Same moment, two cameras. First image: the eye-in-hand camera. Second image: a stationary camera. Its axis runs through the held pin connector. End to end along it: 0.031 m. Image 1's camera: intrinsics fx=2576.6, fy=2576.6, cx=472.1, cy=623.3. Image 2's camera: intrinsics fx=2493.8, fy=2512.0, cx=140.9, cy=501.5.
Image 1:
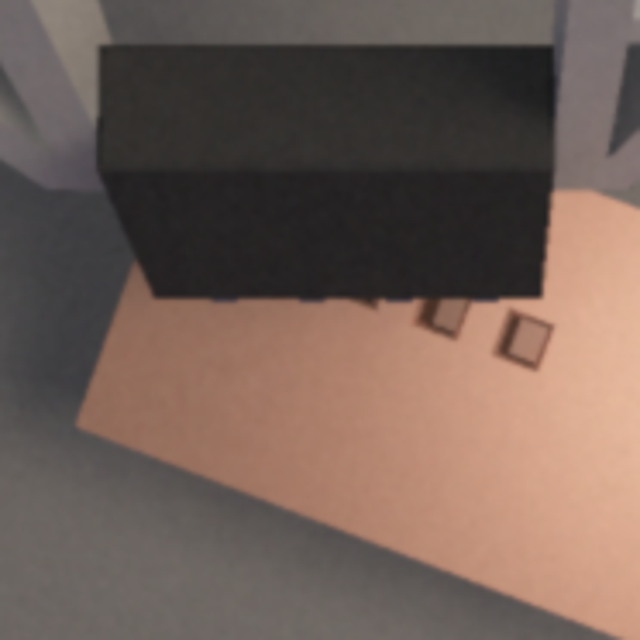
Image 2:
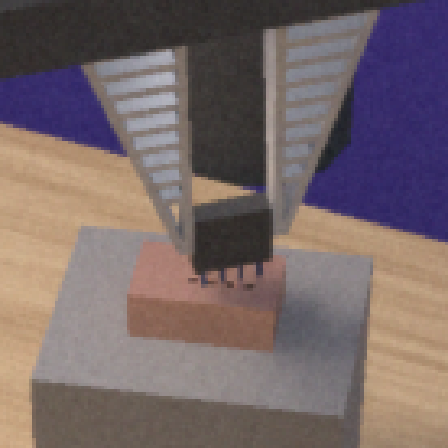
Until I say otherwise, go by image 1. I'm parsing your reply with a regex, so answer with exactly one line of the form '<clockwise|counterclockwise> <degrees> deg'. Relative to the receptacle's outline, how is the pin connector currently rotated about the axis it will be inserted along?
counterclockwise 22 deg

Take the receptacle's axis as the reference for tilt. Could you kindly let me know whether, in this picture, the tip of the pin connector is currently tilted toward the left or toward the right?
The tip is tilted toward the left.

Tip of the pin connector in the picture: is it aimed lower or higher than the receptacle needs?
lower

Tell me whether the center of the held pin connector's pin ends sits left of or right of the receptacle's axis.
Left

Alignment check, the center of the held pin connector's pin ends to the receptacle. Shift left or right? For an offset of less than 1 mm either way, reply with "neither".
Right

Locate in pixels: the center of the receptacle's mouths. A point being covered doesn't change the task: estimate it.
x=402, y=293

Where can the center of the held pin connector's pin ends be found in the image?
x=355, y=289

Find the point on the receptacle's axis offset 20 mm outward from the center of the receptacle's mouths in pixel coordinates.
x=355, y=281

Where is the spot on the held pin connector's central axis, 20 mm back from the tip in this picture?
x=338, y=180

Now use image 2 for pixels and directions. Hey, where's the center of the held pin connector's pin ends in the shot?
x=231, y=278

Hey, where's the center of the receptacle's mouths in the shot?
x=221, y=282

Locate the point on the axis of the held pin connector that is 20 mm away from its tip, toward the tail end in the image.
x=230, y=233

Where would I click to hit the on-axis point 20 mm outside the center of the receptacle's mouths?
x=223, y=223

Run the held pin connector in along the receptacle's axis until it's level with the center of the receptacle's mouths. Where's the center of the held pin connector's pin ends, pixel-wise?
x=231, y=282

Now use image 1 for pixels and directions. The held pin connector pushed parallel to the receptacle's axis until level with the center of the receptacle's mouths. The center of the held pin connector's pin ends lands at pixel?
x=358, y=290
